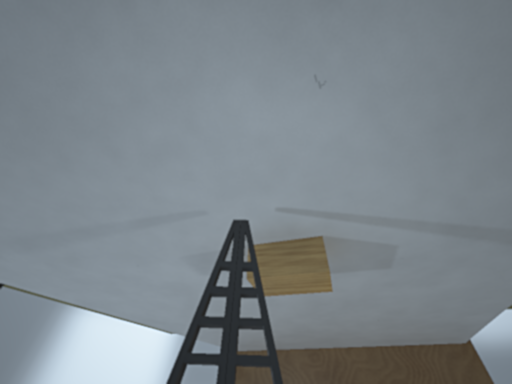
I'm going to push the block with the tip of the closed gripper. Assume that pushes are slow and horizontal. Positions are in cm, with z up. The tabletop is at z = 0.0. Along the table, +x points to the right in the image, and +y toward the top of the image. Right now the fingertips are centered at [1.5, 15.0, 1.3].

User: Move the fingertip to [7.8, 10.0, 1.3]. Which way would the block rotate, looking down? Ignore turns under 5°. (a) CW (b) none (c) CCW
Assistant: a

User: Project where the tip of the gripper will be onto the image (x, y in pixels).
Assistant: [323, 260]

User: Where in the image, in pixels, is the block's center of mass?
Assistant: [290, 268]

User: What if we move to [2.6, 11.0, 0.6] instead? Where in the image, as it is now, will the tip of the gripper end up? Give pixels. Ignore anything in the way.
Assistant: [257, 244]

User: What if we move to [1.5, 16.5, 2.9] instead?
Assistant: [237, 228]

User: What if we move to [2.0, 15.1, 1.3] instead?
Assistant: [249, 221]
